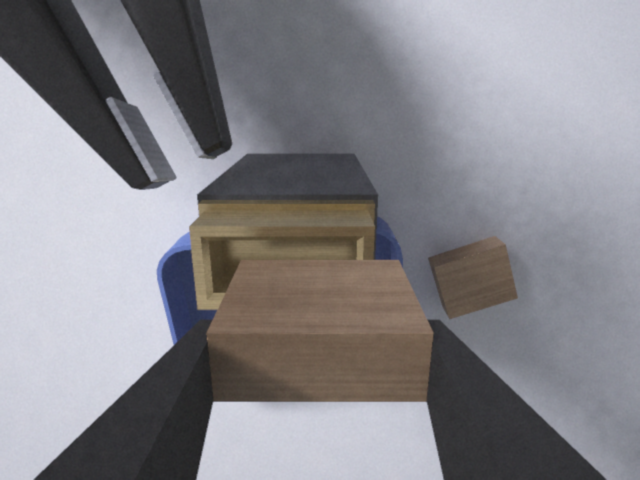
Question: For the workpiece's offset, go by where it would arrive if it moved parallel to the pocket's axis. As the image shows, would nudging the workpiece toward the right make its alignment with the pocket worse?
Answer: Yes
